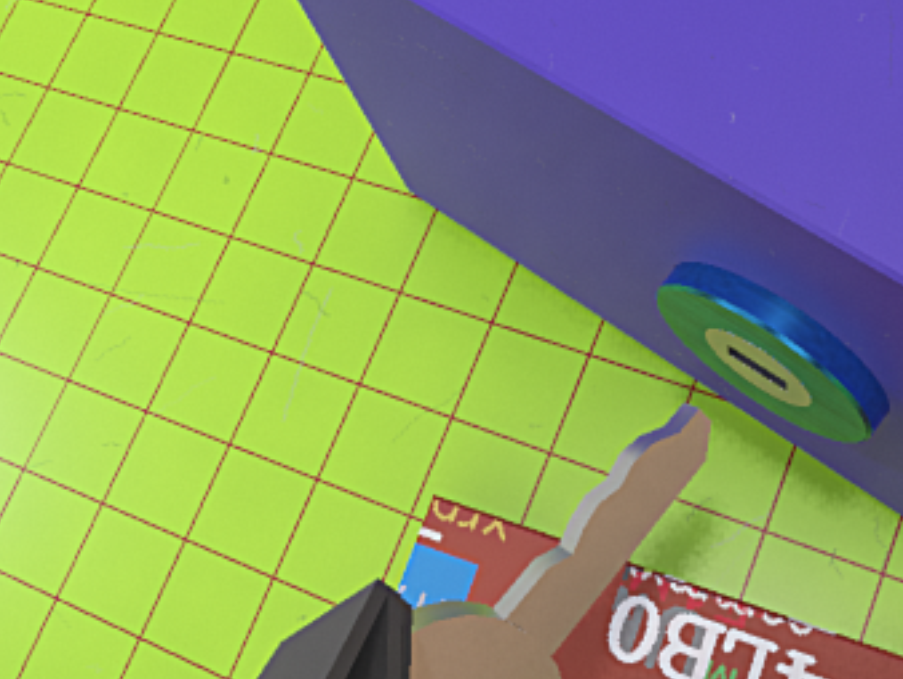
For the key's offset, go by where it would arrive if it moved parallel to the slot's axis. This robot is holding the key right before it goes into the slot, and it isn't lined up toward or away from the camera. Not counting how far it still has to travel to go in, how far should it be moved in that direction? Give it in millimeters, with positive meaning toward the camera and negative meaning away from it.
-8 mm
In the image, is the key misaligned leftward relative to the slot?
Yes
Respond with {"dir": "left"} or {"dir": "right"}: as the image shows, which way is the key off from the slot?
{"dir": "left"}
